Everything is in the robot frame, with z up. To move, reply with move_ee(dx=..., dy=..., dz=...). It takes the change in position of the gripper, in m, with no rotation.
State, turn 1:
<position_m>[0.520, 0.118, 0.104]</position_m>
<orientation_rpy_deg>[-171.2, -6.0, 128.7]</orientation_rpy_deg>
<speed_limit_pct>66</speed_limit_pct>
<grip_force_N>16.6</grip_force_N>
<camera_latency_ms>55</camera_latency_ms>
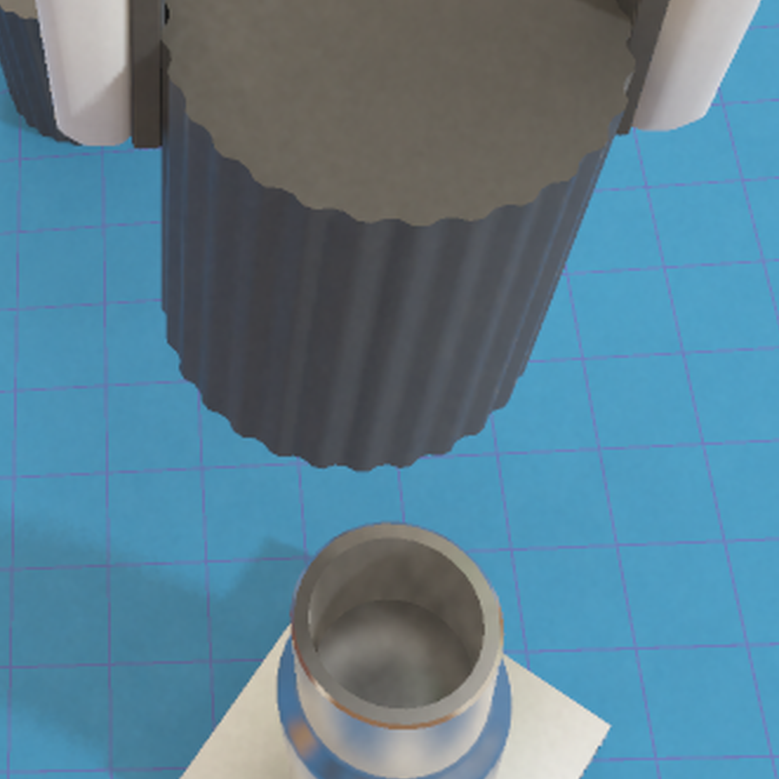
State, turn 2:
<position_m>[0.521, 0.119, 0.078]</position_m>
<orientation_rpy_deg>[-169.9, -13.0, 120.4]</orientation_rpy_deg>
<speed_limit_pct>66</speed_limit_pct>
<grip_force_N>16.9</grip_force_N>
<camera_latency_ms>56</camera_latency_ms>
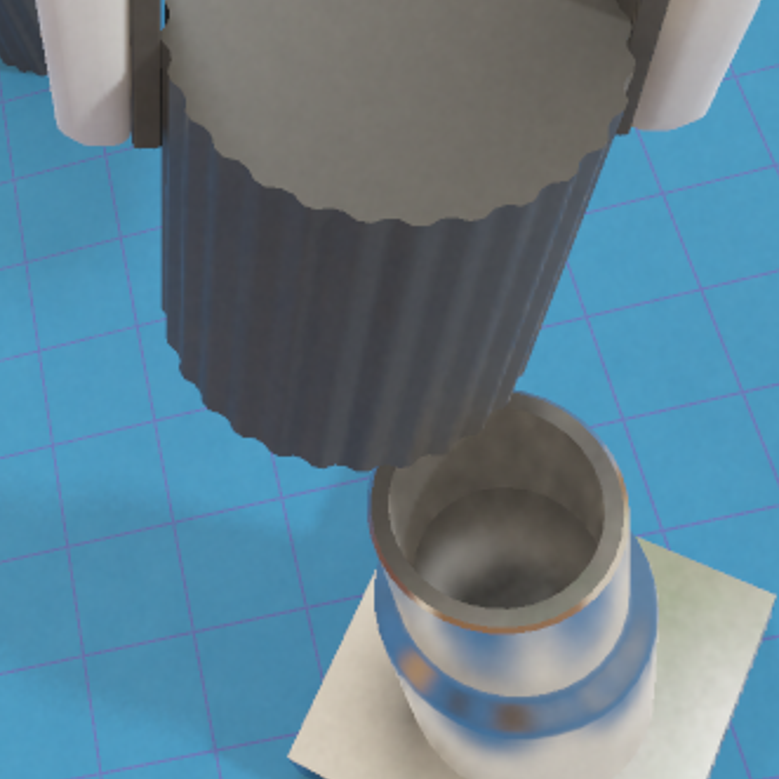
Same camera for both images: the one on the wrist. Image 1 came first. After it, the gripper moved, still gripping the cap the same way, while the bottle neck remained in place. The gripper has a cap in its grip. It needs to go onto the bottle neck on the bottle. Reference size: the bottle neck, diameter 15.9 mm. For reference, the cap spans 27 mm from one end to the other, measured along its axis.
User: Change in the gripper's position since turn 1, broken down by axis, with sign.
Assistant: [0.001, 0.001, -0.026]
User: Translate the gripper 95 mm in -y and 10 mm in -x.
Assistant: move_ee(dx=-0.010, dy=-0.095, dz=0.000)
